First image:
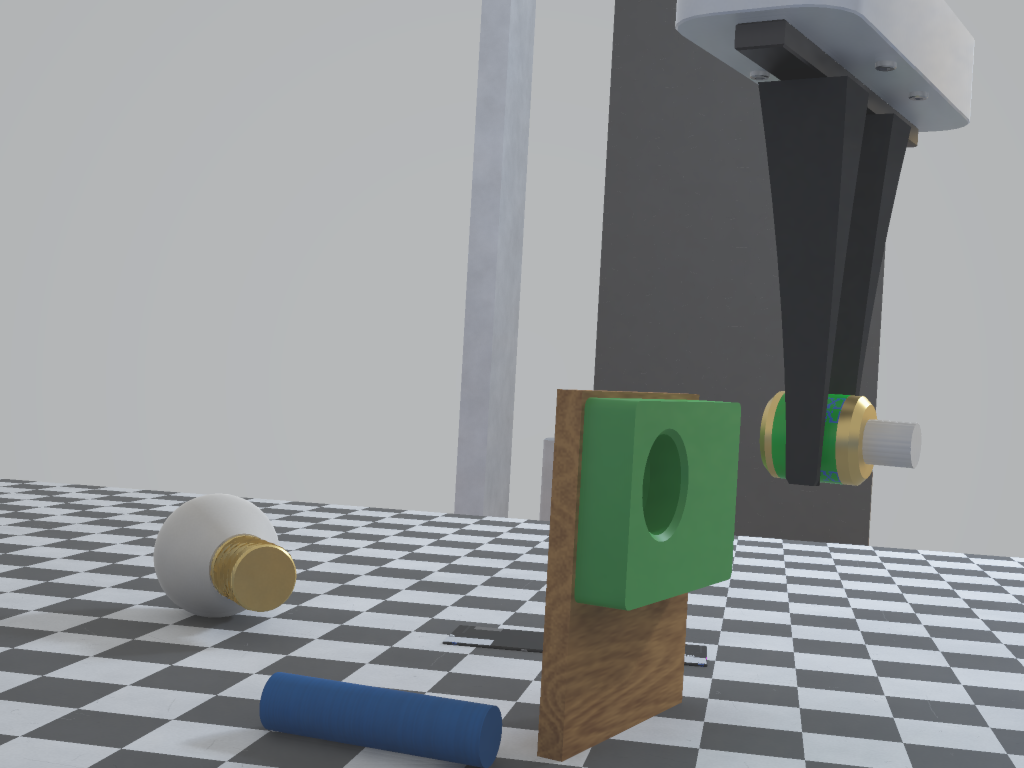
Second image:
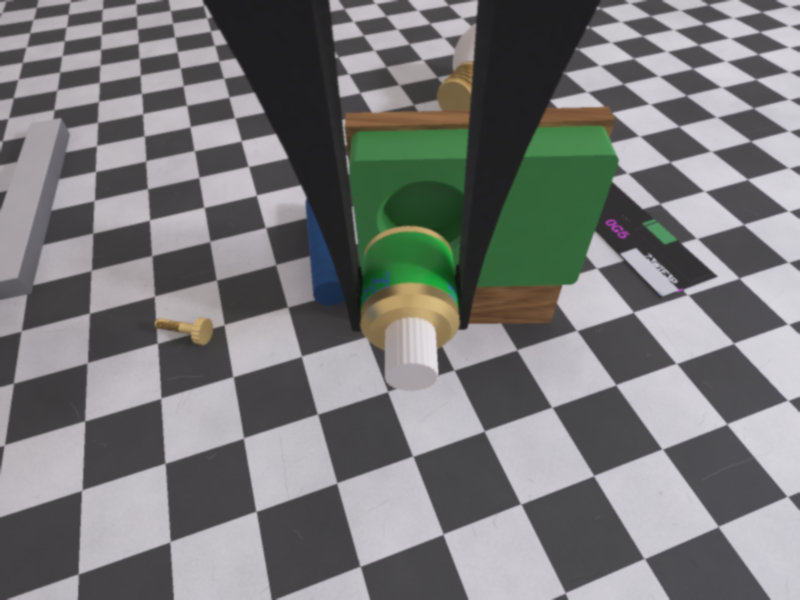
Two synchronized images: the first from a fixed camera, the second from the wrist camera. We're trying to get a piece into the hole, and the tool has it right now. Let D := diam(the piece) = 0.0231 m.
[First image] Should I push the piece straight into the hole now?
Not yet. Move the piece 16.6 mm toward the bottom of the picture and 7.1 mm further from the camera. Then slide it straight in.
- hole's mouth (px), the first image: x=666, y=485
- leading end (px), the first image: x=771, y=433
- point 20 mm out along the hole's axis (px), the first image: x=733, y=491
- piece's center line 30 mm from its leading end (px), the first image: x=885, y=443
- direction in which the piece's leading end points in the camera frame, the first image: [-0.86, -0.06, 0.50]
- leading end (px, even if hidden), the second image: x=407, y=253
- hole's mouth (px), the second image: x=425, y=221
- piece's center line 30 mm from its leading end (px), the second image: x=410, y=348
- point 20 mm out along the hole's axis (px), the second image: x=428, y=265
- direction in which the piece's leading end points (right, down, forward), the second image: [-0.01, -0.77, 0.64]
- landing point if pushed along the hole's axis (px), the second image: x=406, y=178
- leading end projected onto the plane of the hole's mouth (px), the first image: x=660, y=425
